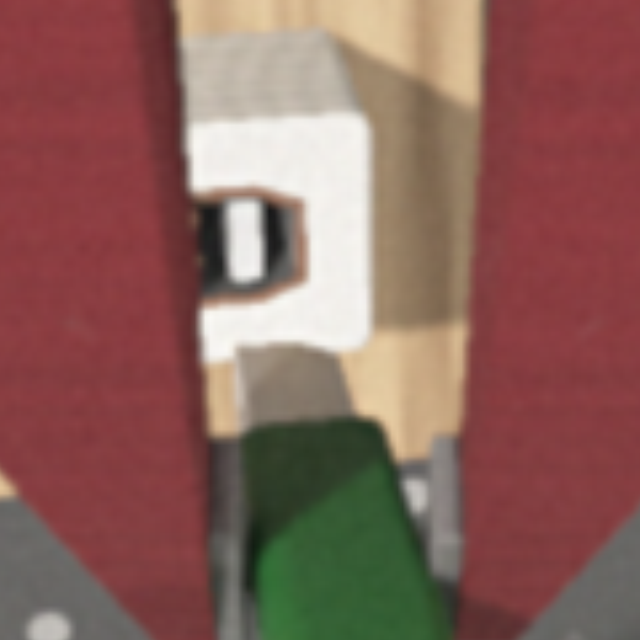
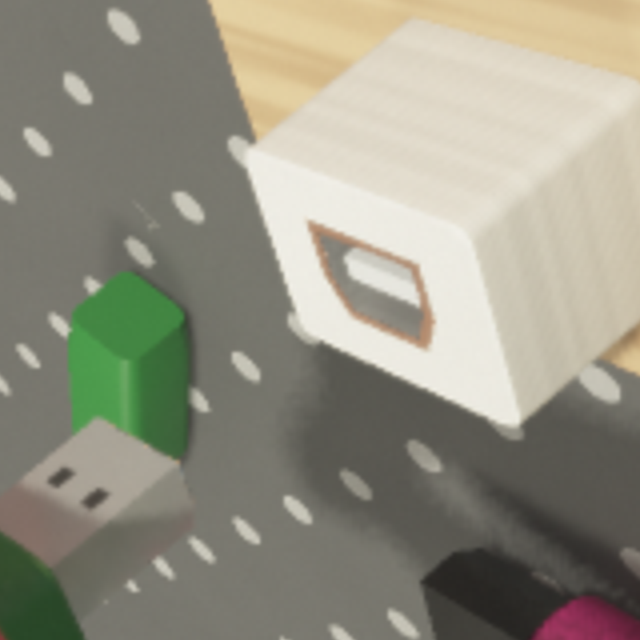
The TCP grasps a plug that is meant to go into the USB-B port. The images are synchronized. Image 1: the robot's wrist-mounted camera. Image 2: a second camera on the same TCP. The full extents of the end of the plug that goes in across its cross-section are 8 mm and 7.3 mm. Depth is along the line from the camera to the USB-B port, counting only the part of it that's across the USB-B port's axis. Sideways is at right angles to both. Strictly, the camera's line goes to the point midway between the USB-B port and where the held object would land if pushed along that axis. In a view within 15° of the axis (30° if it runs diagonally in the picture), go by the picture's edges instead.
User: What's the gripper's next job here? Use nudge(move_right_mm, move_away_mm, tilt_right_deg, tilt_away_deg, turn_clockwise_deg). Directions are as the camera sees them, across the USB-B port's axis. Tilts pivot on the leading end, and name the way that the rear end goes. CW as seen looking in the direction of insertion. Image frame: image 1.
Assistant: nudge(-0.1, 0.0, 0, 0, 0)
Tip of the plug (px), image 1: (287, 389)
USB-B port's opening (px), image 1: (247, 246)
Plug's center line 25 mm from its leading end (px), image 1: (341, 595)
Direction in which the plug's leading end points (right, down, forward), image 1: [-0.18, -0.62, 0.76]
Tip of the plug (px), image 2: (153, 473)
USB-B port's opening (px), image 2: (375, 287)
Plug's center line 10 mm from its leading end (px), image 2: (47, 560)
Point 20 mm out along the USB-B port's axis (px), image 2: (170, 457)
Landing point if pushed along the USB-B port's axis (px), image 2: (375, 288)
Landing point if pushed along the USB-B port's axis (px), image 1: (248, 246)
